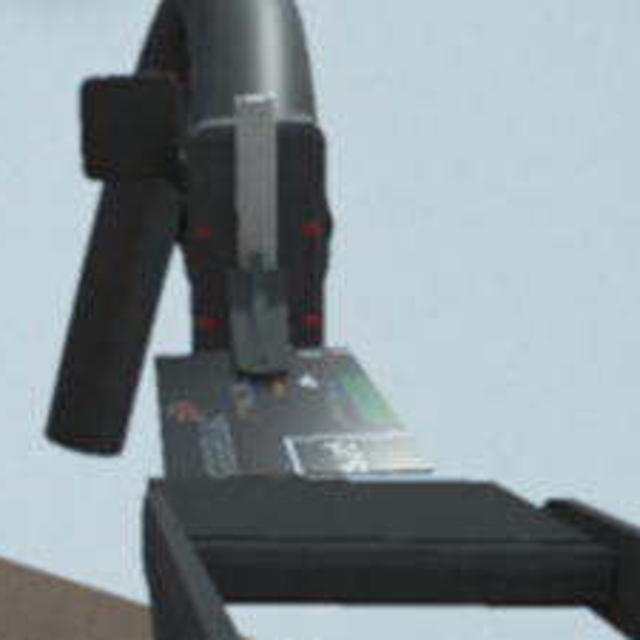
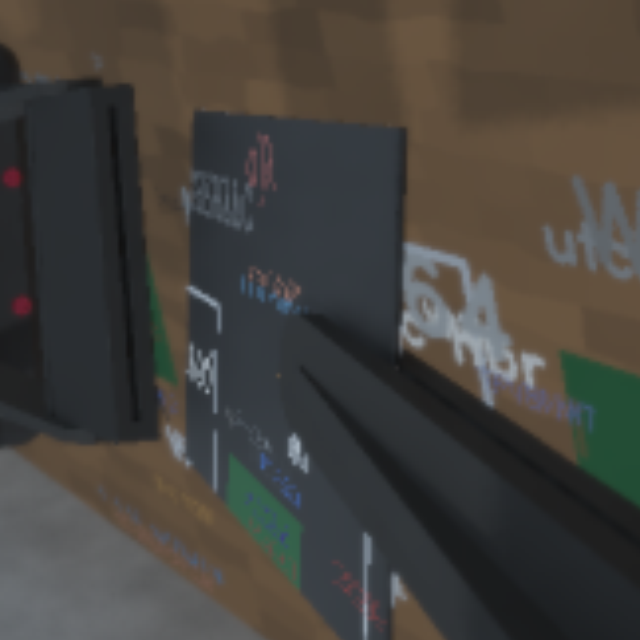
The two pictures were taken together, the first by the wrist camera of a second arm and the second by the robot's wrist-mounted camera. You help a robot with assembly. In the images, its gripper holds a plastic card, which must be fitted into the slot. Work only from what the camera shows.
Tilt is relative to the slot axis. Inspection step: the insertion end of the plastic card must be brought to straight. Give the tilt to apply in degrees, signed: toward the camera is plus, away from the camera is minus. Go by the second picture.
9°
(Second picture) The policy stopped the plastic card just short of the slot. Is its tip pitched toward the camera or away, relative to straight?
Its tip is pitched away from the camera.
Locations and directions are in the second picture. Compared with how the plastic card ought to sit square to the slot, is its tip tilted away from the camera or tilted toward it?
Away from the camera
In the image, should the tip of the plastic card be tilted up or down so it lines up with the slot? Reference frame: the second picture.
down
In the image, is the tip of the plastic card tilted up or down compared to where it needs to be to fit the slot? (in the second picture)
up
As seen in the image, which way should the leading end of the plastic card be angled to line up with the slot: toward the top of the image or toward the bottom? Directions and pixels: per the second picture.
bottom
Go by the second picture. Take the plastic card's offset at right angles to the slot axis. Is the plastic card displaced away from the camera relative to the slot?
Yes
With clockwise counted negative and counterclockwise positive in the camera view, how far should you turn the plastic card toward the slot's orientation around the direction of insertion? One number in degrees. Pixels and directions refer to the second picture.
+5°
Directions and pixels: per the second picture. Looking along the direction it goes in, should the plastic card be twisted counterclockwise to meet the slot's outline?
Yes.
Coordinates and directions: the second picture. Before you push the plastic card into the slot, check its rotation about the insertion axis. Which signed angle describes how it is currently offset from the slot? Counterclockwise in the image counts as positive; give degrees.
-5°
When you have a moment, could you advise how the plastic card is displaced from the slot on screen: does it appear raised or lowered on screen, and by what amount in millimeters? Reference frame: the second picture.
Lowered, 2.3 mm
